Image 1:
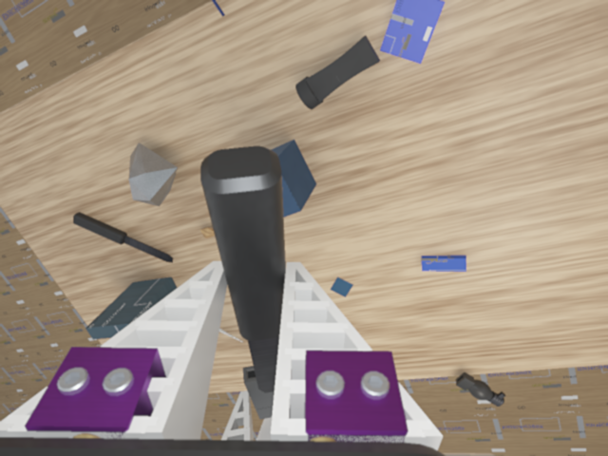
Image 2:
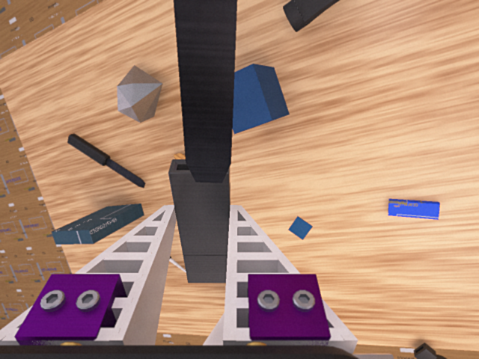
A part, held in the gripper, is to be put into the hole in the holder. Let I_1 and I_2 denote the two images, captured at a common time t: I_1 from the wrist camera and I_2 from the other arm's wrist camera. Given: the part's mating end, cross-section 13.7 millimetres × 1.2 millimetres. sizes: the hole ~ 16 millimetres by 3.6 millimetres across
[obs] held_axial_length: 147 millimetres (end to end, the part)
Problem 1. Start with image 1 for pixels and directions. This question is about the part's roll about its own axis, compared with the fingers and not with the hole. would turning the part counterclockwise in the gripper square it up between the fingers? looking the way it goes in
no
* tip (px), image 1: (273, 391)
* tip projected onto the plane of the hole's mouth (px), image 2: (209, 186)
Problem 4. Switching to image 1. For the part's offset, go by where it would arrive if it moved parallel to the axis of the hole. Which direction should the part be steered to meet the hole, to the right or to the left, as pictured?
It should be steered to the left.
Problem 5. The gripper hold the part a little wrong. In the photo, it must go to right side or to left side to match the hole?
Left side
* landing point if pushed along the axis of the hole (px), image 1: (273, 392)
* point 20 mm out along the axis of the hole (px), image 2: (194, 113)
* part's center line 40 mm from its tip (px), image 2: (206, 53)
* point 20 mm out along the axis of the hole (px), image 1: (258, 355)
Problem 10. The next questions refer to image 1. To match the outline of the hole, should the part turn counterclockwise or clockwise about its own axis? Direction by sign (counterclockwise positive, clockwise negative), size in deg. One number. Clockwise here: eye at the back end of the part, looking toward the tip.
0
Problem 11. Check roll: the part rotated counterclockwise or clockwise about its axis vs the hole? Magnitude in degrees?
0°
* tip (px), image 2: (208, 181)
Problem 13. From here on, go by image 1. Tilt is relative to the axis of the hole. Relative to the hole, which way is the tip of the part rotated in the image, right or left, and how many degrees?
Left, 3 degrees
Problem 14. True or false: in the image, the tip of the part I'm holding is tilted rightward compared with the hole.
False
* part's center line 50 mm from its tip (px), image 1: (267, 349)
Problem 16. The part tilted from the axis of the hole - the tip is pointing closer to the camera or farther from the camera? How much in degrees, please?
farther, 1°
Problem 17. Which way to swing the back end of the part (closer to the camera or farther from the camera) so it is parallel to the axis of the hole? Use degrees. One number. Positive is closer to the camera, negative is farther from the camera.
-1
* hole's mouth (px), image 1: (263, 371)
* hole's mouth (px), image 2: (199, 165)
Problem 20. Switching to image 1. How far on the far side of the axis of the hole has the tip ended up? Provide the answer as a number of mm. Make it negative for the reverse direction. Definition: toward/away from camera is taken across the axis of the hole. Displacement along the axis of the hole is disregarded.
-11.9
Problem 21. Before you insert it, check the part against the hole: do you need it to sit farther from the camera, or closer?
Farther
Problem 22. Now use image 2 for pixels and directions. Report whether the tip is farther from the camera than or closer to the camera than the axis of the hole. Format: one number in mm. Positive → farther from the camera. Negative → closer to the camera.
-11.8
